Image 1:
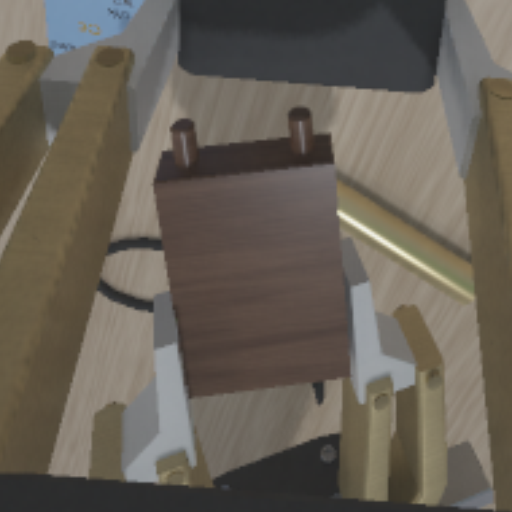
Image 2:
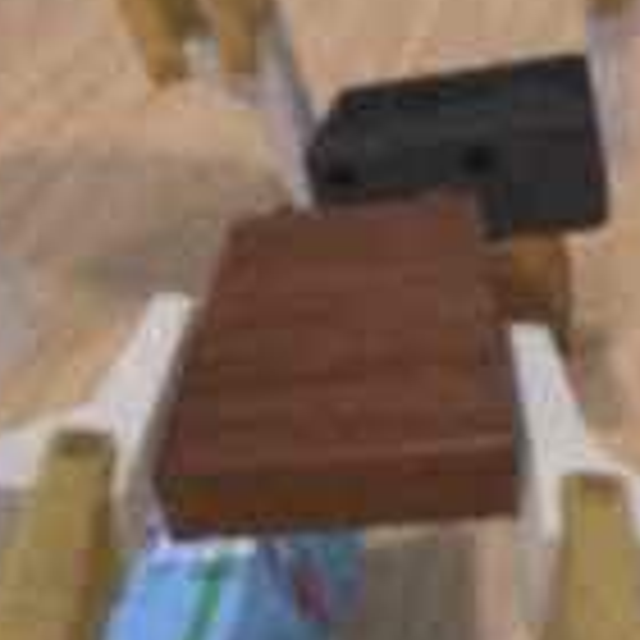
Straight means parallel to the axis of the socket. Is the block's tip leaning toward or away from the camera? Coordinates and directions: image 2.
It's leaning away from the camera.

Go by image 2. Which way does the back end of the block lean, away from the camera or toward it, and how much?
Toward the camera, 4.8 degrees.

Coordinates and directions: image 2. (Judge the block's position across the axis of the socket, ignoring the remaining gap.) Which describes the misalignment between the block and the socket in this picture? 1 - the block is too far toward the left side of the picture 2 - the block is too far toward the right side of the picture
1

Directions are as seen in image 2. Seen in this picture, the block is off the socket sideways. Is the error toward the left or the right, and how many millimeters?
Toward the left, 5.8 mm

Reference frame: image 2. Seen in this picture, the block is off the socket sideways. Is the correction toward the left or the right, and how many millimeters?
Toward the right, 5.8 mm

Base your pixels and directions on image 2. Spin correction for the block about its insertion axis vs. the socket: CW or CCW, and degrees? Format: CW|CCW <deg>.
CCW 5.3

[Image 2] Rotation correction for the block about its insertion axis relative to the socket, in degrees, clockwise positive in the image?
-5.3

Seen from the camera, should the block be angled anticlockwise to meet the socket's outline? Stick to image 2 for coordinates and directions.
Yes

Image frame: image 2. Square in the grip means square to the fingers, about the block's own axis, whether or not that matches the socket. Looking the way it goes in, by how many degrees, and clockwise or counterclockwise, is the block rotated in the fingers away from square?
It's rotated 12.1° counterclockwise away from square.

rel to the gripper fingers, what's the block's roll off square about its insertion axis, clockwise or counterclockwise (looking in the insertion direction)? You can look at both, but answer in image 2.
counterclockwise

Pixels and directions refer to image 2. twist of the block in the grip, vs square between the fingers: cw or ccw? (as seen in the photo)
ccw

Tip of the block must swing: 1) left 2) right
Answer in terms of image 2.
2

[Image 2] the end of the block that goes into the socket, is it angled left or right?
left

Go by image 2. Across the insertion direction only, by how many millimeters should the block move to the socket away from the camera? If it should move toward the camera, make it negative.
-3.4 mm
